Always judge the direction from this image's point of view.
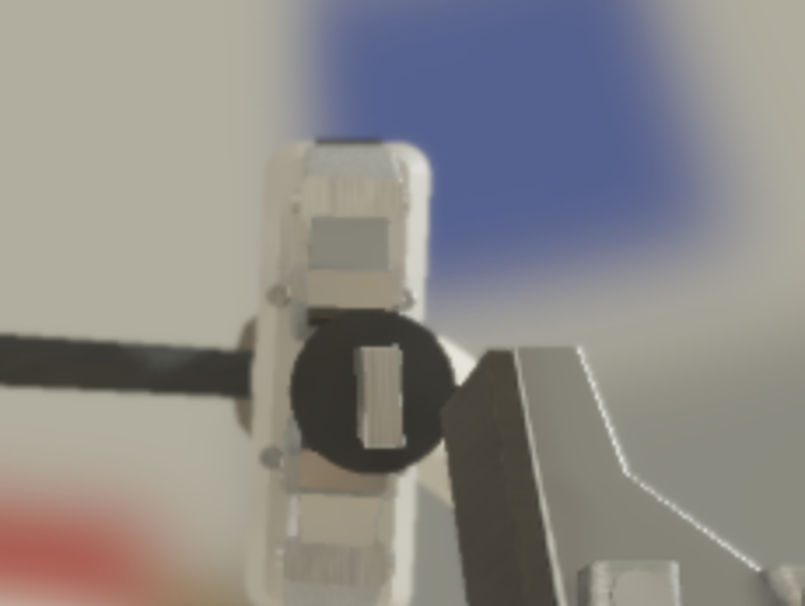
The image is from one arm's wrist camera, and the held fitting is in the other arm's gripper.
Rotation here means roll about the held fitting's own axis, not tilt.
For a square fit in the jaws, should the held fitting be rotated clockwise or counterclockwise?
clockwise
